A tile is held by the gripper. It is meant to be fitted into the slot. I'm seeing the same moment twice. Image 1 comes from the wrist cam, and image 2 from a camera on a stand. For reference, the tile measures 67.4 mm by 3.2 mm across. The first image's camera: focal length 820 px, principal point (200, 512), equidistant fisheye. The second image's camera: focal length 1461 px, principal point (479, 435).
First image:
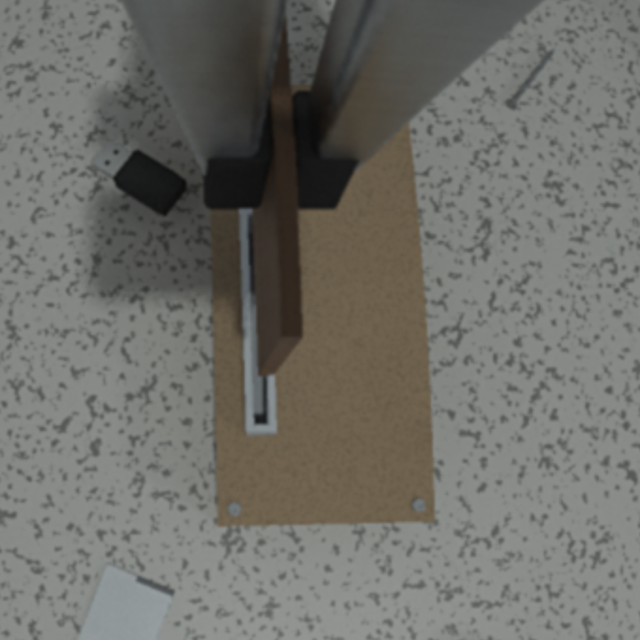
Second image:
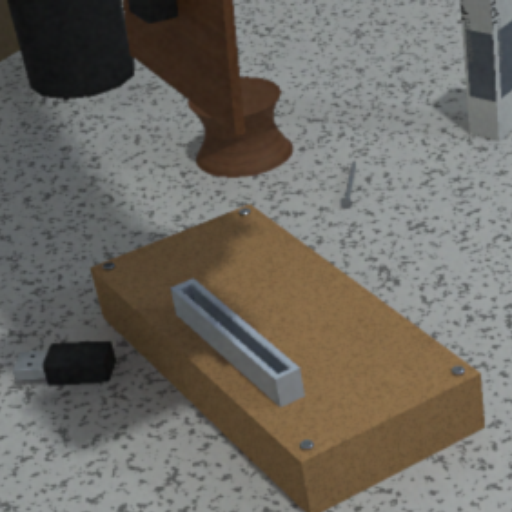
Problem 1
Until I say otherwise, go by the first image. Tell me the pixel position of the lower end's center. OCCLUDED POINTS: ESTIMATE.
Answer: (260, 219)

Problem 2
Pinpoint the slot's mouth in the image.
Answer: (257, 315)

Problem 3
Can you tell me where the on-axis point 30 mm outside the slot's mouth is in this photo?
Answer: (258, 290)

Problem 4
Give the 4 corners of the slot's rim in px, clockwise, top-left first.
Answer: (247, 213), (261, 213), (268, 423), (253, 424)

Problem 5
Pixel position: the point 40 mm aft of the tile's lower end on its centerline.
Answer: (277, 148)

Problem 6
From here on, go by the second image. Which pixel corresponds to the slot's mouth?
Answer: (232, 326)

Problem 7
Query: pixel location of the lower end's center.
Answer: (185, 92)

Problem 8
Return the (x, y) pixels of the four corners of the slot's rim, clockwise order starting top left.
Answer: (179, 288), (190, 283), (289, 367), (278, 373)

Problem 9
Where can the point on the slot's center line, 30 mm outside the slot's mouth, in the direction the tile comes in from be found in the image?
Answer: (217, 250)

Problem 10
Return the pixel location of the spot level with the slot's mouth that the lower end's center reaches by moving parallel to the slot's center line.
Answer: (232, 325)

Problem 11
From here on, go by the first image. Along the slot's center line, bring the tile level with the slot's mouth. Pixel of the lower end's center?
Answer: (258, 314)

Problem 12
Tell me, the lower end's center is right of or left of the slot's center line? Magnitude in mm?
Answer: Right, 0.1 mm

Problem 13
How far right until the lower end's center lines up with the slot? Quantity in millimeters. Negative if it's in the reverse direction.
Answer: -0.1

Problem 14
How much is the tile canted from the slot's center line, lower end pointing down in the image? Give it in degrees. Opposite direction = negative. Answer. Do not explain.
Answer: -3

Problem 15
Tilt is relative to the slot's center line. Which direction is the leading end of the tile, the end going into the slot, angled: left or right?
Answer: left
